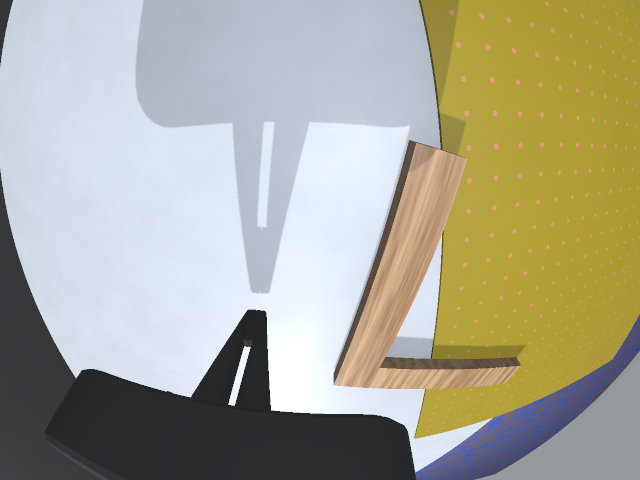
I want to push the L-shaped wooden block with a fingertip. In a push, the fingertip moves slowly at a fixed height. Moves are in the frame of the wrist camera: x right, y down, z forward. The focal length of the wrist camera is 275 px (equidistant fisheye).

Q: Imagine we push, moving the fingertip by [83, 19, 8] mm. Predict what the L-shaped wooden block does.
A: It slides along with almost no turn.
